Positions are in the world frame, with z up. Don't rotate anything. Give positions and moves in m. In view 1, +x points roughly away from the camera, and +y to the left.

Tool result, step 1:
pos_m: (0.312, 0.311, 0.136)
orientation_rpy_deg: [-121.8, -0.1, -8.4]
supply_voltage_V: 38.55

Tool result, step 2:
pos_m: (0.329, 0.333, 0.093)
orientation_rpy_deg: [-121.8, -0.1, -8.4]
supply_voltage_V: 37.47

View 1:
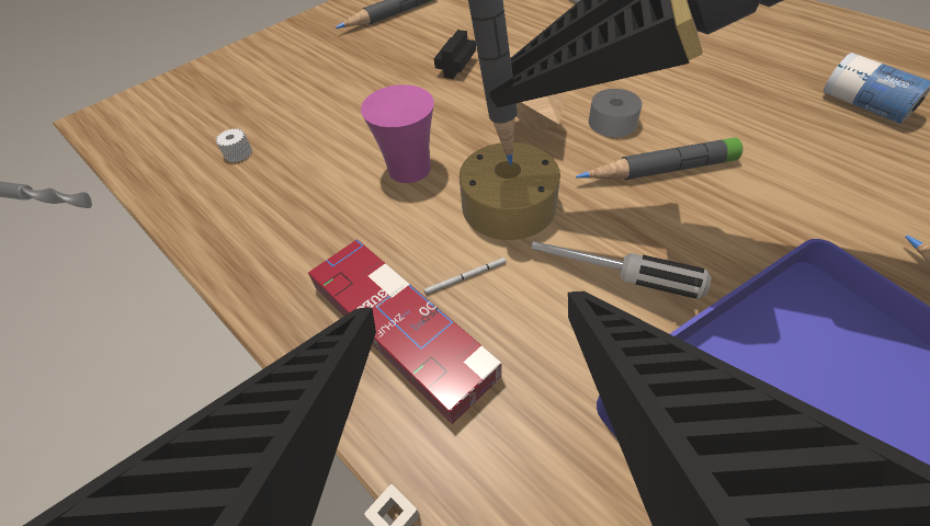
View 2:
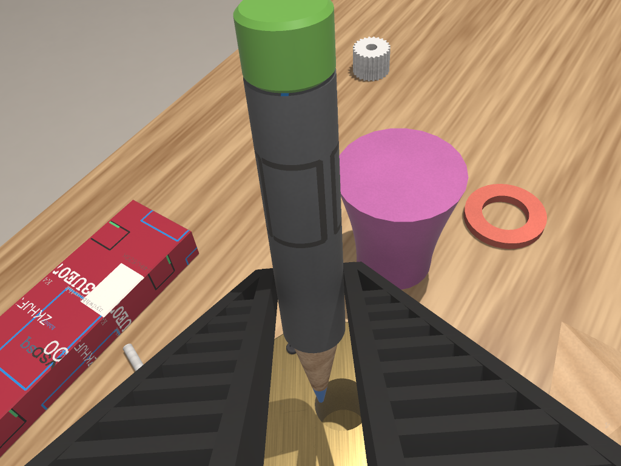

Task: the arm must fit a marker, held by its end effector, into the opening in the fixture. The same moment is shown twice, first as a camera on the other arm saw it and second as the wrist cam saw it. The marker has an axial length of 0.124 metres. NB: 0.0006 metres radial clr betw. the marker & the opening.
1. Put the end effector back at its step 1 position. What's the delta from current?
(-0.017, -0.022, 0.043)

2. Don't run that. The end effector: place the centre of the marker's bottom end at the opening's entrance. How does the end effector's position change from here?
(0.007, 0.002, -0.010)

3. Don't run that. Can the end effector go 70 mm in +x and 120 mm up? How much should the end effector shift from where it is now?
(0.070, 0.000, 0.120)
